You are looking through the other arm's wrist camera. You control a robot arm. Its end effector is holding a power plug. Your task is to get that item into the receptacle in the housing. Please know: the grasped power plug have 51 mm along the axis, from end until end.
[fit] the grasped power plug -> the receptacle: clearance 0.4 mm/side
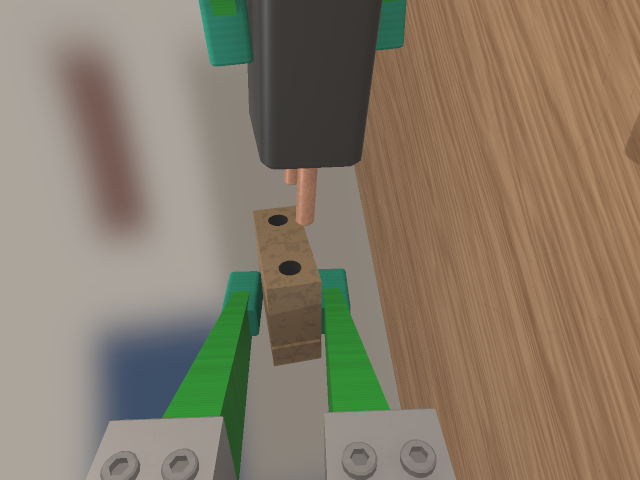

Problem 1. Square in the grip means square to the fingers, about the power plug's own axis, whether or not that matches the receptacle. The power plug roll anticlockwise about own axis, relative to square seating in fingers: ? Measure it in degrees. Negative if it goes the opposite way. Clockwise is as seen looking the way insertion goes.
0

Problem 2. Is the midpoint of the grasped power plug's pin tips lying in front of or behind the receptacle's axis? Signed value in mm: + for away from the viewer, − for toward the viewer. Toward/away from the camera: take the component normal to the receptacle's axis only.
12

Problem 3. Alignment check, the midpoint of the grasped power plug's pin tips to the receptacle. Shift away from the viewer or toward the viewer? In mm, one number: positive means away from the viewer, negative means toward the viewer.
-12

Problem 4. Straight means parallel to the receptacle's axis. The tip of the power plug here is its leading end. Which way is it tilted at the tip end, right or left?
left

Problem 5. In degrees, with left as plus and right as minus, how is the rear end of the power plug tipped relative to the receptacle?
-4°

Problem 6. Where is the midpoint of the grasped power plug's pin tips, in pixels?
(297, 200)

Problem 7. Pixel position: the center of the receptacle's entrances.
(283, 242)

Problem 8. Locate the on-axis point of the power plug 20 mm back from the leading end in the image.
(300, 125)

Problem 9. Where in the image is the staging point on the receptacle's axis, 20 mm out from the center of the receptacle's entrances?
(278, 165)

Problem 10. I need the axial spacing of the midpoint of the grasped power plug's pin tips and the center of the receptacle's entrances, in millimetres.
4

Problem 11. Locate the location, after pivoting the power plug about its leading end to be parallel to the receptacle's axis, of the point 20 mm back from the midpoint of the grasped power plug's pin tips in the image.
(295, 124)
